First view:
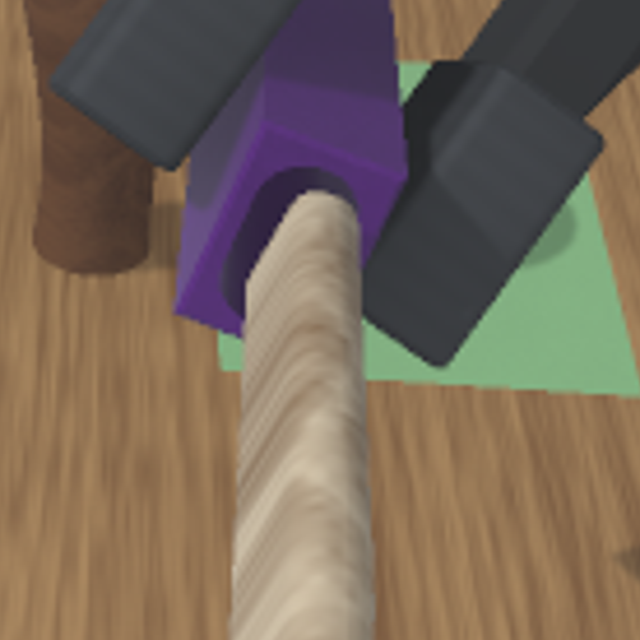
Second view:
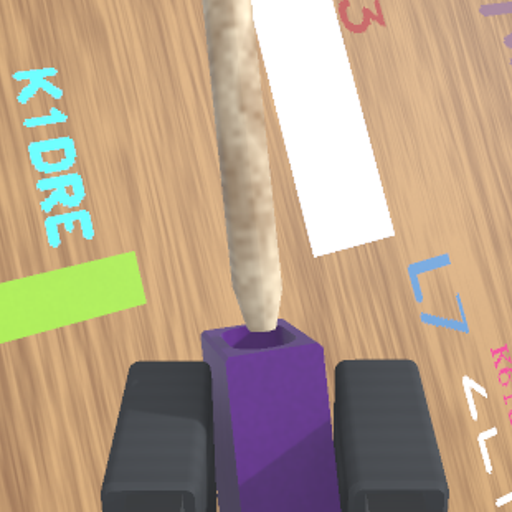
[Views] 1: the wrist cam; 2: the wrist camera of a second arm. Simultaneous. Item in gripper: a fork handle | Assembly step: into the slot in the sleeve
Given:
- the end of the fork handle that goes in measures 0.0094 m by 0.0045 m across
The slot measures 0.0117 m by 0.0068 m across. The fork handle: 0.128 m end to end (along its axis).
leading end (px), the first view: (302, 230)
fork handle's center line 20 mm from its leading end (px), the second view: (240, 131)
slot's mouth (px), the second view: (257, 336)
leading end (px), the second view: (260, 326)
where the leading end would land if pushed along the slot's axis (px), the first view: (302, 221)
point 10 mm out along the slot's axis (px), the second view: (247, 240)
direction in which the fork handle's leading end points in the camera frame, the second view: [0.10, 0.99, -0.02]
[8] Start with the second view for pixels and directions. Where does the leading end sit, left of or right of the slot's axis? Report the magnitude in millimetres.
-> 0 mm
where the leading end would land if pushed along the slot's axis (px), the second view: (262, 340)
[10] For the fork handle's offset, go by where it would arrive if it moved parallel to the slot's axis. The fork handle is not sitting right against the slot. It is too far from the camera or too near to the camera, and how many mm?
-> Too near to the camera, by 2 mm.
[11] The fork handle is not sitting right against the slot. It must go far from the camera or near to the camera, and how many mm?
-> Far from the camera, by 2 mm.
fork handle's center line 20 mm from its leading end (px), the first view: (301, 387)
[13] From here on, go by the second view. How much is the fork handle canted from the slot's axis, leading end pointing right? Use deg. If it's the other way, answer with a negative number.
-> -0.1
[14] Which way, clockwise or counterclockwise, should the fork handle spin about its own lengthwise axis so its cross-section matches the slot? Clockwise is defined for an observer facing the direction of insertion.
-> counterclockwise
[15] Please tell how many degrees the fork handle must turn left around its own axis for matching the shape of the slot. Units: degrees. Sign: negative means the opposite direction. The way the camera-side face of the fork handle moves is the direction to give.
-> -5.1
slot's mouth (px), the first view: (289, 248)
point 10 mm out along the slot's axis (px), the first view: (288, 322)
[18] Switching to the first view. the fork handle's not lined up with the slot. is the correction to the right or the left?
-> to the left
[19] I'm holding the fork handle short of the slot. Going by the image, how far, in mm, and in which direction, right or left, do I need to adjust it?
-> 1 mm, left
